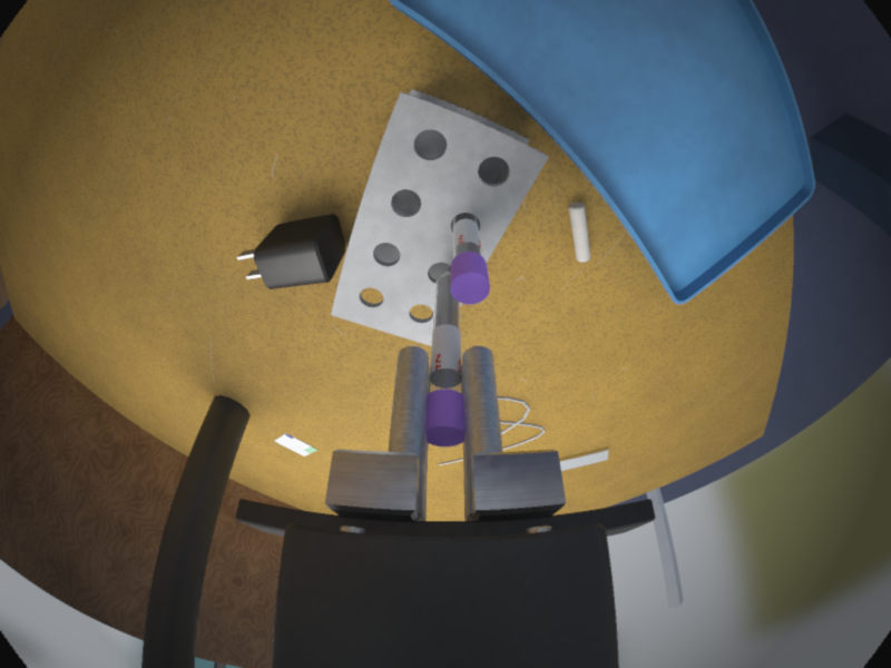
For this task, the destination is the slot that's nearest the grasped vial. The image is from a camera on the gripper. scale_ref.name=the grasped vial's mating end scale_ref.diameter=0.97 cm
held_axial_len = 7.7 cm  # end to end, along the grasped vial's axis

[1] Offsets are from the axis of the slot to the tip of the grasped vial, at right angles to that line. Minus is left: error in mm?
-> 2.9 mm

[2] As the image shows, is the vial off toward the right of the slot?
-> Yes

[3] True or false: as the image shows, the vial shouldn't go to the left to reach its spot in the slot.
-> False

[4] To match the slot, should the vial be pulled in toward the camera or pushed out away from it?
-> Pushed out
